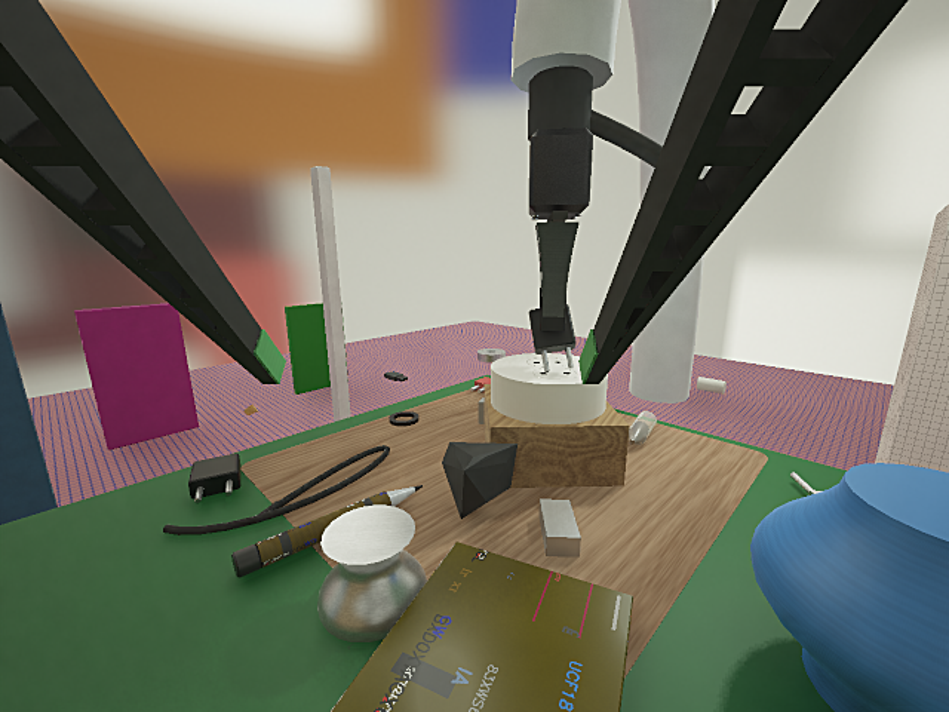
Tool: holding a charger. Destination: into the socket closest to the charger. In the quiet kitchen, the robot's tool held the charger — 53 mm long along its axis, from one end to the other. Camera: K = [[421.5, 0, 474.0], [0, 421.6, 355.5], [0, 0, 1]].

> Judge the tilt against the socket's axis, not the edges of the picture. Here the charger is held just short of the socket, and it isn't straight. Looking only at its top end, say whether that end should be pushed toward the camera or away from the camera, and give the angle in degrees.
Toward the camera, 33°
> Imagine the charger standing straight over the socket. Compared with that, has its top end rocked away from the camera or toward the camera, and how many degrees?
Away from the camera, 33 degrees.
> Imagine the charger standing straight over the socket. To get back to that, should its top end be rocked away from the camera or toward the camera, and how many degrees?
Toward the camera, 33 degrees.
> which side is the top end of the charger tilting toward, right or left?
left
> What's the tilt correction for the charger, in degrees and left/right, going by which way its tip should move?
12° left
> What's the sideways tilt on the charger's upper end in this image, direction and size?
Left, 12°
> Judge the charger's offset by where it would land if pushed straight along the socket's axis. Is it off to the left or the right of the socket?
right
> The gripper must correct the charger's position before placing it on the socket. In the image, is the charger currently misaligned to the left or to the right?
To the right
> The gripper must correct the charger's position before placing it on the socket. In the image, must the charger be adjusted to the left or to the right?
To the left
